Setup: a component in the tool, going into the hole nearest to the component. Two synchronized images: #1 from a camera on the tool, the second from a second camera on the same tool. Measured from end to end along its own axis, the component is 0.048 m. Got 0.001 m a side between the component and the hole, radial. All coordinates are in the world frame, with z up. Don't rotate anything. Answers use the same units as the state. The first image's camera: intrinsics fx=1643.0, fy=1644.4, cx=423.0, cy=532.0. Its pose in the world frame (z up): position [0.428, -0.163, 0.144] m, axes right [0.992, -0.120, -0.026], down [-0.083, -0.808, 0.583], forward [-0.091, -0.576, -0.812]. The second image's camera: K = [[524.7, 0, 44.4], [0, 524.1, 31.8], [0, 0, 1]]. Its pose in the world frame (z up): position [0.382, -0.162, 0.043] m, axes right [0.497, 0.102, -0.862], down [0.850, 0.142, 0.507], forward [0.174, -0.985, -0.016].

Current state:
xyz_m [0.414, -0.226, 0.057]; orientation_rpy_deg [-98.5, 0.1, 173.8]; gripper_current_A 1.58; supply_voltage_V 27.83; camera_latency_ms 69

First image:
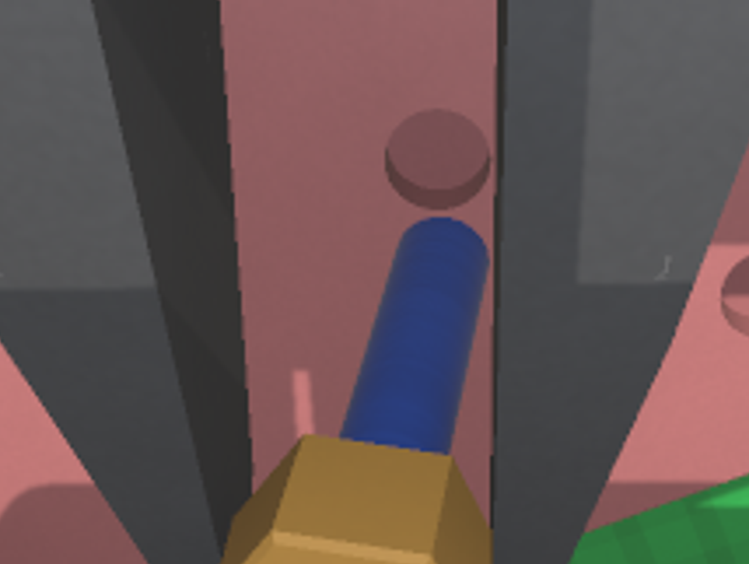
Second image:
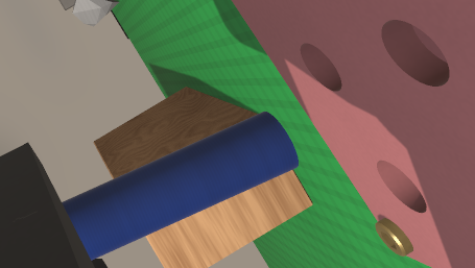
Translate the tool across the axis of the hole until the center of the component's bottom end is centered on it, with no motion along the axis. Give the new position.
[0.413, -0.226, 0.057]
